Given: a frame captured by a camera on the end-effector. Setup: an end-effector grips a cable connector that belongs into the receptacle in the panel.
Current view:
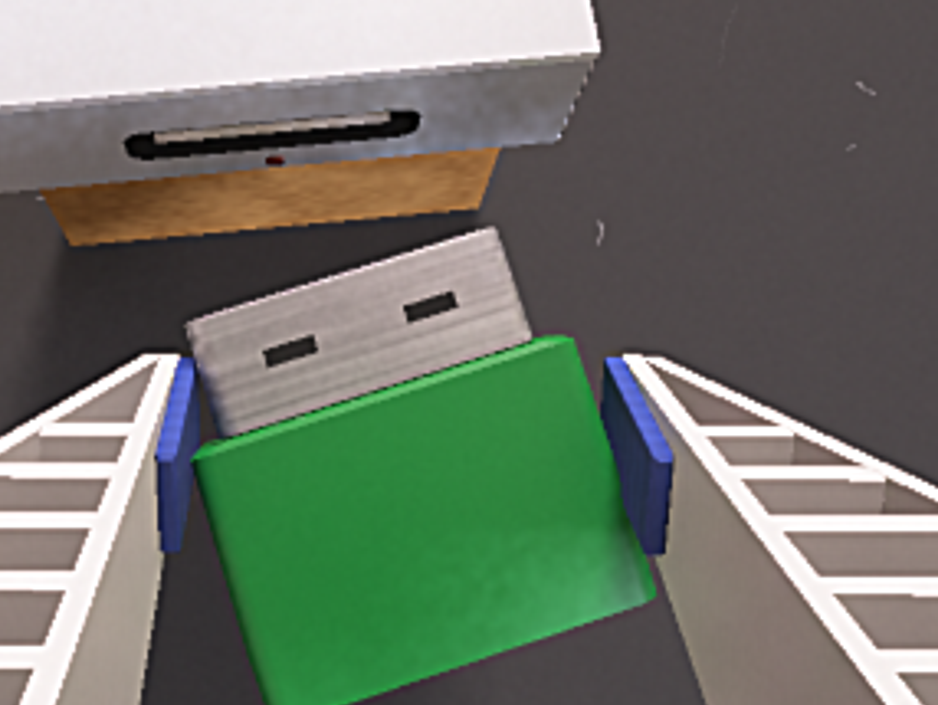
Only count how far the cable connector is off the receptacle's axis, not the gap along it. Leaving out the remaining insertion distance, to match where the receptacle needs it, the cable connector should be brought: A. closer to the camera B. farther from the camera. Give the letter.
B
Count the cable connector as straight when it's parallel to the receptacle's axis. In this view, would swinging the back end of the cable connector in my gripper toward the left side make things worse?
No
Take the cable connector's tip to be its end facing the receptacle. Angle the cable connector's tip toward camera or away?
away
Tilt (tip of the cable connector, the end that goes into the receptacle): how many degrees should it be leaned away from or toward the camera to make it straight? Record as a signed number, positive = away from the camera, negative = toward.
14°
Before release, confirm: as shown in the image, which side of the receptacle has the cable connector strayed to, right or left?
Right
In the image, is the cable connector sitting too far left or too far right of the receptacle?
Right
